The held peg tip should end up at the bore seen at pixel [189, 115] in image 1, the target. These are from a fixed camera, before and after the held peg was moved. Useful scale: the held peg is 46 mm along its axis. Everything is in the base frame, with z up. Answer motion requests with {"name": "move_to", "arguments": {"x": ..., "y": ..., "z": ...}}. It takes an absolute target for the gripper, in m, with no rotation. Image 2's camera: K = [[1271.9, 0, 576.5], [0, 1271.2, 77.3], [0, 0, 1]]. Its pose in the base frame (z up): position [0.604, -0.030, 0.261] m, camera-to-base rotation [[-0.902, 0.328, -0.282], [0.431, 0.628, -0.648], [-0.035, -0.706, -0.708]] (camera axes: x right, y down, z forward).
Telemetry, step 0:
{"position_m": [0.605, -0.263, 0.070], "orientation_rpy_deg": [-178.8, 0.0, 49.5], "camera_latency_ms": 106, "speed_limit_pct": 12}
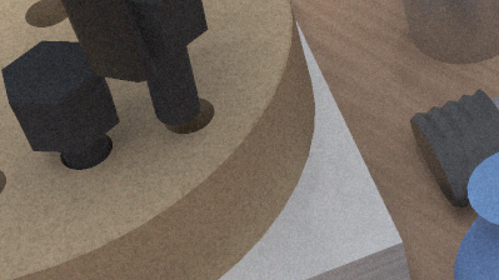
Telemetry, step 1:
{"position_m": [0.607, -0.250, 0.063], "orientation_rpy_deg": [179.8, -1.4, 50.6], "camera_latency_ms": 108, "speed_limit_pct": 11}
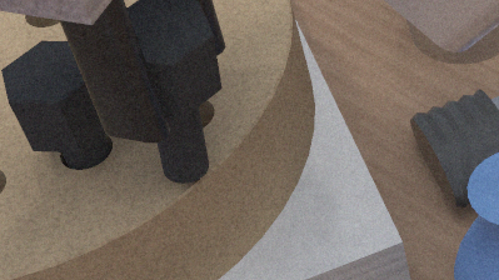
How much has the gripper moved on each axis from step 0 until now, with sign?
[0.002, 0.013, -0.007]

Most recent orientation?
[179.8, -1.4, 50.6]

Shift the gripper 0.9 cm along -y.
{"name": "move_to", "arguments": {"x": 0.607, "y": -0.259, "z": 0.063}}
